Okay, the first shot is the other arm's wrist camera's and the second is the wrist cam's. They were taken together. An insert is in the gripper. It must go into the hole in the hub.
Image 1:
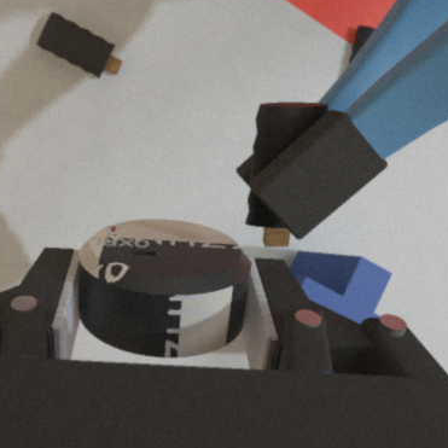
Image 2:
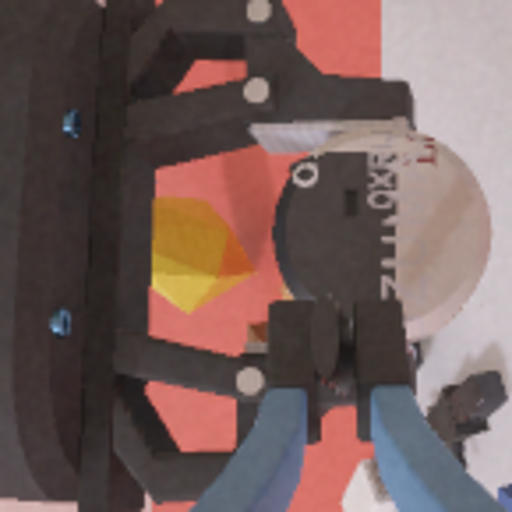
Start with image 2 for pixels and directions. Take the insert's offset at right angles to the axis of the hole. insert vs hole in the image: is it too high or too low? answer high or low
low

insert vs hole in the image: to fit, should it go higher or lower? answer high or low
high

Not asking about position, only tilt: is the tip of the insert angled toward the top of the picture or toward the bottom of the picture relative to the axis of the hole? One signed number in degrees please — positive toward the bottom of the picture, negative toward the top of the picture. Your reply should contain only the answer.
2

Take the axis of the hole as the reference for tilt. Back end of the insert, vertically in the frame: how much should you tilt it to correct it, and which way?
2°, down

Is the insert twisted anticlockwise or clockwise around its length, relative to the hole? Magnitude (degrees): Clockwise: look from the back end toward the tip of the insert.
Unclear from this view: somewhere between 12 deg clockwise and 17 deg anticlockwise. A closer look or another angle would help.

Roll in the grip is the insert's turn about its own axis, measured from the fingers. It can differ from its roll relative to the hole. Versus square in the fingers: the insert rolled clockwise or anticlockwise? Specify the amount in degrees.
Hard to tell from this view: probably between 18 deg clockwise and 11 deg anticlockwise. A closer look or another angle would help.
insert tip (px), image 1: (275, 244)
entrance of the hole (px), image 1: (144, 253)
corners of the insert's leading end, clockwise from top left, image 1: (262, 242), (285, 242), (288, 247), (264, 247)
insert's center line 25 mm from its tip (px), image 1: (291, 120)
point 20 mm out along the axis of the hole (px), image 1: (149, 156)
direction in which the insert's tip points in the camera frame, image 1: [0.00, 0.89, 0.45]
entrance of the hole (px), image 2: (350, 203)
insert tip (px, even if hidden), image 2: (346, 358)
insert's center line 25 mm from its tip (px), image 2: (327, 338)
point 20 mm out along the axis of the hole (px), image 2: (348, 177)
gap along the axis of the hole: 0.003 m
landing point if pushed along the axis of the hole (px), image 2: (346, 360)
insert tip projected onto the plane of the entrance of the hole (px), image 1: (272, 260)
